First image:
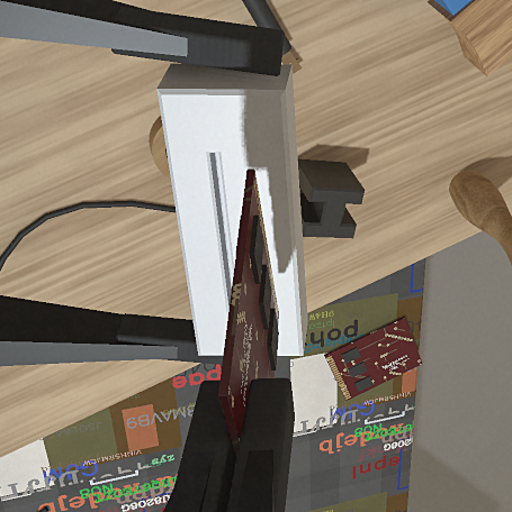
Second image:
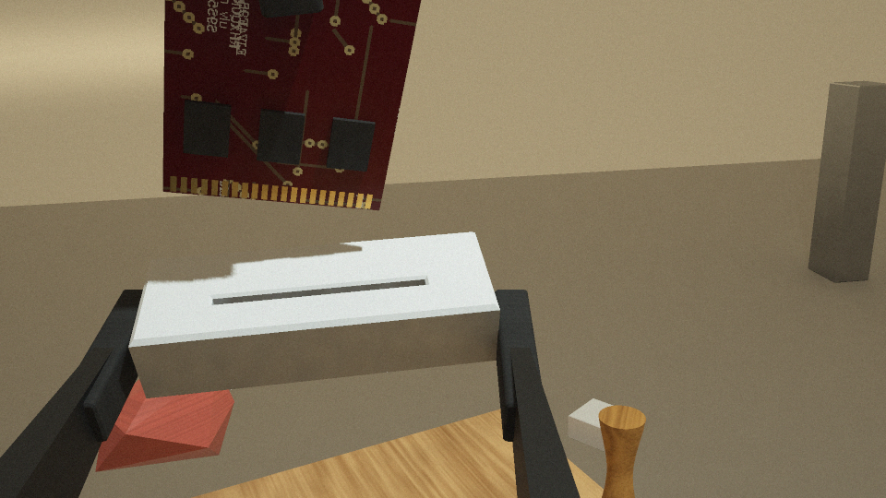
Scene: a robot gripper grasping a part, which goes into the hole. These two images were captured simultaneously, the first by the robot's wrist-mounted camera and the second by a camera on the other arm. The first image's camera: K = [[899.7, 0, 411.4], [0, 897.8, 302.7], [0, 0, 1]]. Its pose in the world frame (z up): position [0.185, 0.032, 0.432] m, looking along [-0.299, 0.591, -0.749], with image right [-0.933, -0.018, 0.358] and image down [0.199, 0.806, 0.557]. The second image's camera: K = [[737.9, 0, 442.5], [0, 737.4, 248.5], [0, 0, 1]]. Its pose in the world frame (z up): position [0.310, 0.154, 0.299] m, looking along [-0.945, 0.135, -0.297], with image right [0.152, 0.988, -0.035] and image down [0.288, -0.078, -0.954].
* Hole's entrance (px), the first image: (224, 239)
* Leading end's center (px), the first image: (264, 246)
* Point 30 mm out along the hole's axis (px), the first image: (202, 312)
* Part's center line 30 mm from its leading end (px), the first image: (254, 351)
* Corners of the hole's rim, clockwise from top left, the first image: (209, 154), (218, 154), (237, 314), (229, 314)
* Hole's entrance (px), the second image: (320, 289)
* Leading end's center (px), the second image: (275, 200)
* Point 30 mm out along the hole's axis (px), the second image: (305, 168)
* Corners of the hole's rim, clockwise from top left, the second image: (212, 296), (424, 277), (426, 283), (211, 303)
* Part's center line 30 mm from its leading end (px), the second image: (289, 66)
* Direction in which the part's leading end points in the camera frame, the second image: [-0.21, 0.81, 0.54]
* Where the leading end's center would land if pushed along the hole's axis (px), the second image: (284, 258)
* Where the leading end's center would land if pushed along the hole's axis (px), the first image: (272, 211)

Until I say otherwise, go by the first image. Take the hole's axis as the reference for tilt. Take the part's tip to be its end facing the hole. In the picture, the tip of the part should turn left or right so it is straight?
right

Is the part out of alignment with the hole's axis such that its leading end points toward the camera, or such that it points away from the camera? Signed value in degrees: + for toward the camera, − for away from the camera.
11

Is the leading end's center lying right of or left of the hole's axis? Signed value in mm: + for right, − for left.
9.3

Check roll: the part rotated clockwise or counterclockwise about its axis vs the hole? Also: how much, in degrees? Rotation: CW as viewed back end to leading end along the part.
Counterclockwise, 1 degree

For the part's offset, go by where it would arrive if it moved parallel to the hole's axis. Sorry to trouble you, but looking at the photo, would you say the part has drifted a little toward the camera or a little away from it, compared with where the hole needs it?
toward

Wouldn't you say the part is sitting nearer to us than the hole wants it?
Yes
